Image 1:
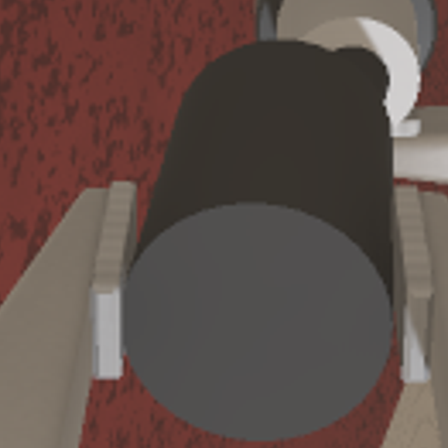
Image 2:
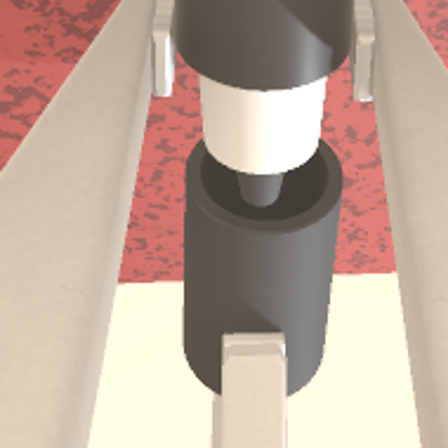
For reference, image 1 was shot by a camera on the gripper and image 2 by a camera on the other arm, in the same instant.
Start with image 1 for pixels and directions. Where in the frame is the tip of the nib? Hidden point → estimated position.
[356, 119]
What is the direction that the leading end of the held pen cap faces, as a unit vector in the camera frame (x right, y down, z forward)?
[0.04, -0.38, 0.93]
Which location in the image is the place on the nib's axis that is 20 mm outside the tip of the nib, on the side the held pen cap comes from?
[366, 222]
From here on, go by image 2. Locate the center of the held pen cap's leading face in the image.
[264, 171]
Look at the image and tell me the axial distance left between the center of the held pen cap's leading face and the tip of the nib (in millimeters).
3 mm
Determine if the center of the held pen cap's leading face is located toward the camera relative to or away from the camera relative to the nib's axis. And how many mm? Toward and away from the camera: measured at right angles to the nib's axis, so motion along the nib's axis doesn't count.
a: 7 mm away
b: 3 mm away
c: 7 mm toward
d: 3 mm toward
a
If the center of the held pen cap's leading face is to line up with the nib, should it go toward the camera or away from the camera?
toward
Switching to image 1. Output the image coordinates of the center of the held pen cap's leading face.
[283, 139]
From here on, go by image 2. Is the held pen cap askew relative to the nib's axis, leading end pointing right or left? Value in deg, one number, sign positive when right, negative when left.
2
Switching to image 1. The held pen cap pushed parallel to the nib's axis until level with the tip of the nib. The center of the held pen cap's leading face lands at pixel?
[283, 127]
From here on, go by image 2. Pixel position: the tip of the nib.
[260, 193]
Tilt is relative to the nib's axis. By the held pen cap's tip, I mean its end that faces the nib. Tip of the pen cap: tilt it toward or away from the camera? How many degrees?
Away, 4°
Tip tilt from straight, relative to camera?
4° toward the camera.
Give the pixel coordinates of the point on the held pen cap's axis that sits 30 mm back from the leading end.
[254, 324]
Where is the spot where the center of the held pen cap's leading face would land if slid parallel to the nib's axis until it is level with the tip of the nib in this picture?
[264, 155]
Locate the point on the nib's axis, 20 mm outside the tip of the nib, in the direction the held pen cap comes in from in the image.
[257, 310]
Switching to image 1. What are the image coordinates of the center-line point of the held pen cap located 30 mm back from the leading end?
[259, 302]
